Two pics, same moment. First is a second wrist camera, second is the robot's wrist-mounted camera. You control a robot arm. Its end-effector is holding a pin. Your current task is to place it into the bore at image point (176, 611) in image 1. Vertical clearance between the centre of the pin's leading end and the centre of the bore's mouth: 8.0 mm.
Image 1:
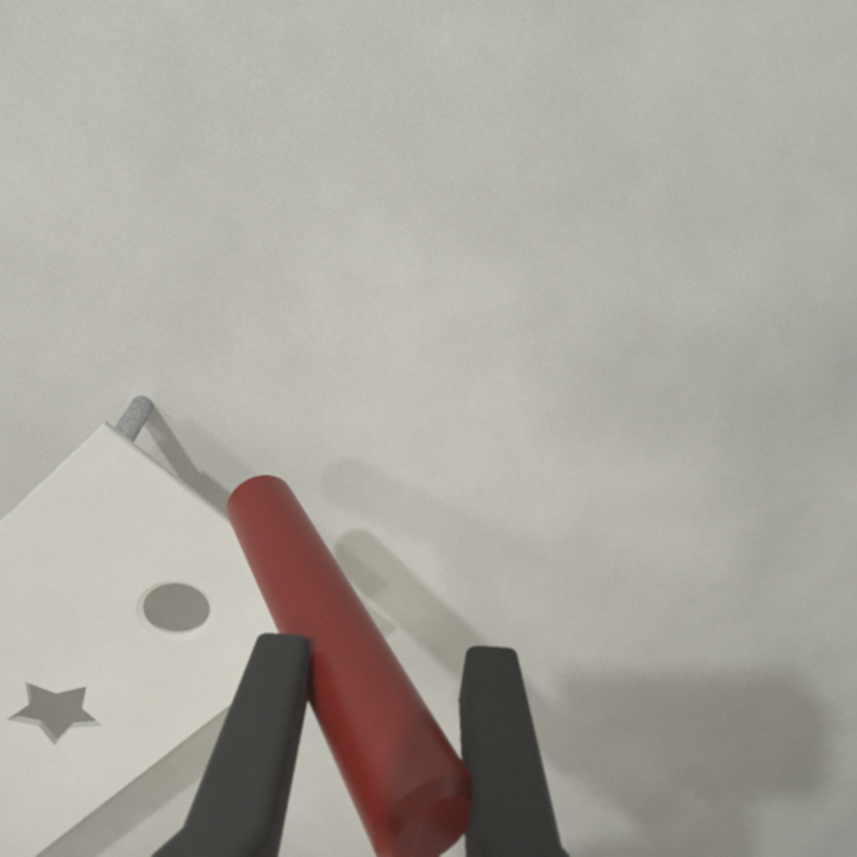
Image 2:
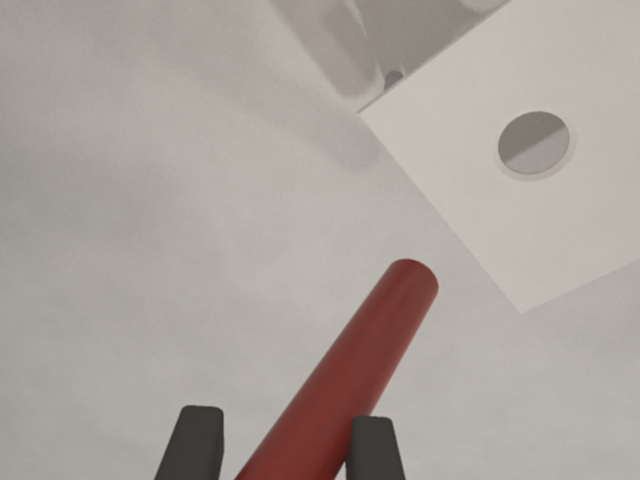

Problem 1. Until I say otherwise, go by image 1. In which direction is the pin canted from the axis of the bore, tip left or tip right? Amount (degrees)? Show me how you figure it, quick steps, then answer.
Tip at [258, 501]
50 mm back along its center line: [348, 670]
If it were straight, that would be at [222, 694]
The difference has a component of 117.8 px right
At about 7.17 px/mm, that's 117.8 / 7.17 = 16.4 mm
Its back end leans asin(16.4 / 50) = 19° that way, so its tip points left
Answer: left, 19°
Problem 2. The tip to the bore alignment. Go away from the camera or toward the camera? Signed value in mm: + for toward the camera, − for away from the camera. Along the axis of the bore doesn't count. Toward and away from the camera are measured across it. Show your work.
Image 1: tip at [258, 501], bore at [176, 611]
Image 2: tip at [413, 279], bore at [533, 145]
Let g be the gap along the axis, d the offset away from image 1's camera, and s the offset to the right in image 1
s ≈ 10.9 mm
In image 1 it looks -23.9 mm out along the axis: 0.66 g + 0.75 d - 0.04 s = -23.9
In image 2 it looks 17.2 mm out along the axis: 0.45 g - 0.55 d - 0.7 s = 17.2
Solving: g = 8.2 mm, d = -38.5 mm
Answer: -38.5
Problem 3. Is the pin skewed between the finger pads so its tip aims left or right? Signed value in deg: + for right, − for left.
-27
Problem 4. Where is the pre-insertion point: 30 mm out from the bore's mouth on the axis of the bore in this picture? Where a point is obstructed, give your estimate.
[143, 717]
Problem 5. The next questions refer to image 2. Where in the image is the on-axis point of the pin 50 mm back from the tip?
[317, 429]
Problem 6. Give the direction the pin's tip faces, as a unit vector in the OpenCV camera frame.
[0.46, -0.47, 0.75]
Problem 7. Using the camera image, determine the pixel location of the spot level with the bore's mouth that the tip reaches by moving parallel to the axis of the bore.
[413, 260]
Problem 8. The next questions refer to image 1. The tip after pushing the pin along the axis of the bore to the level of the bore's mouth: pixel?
[262, 481]
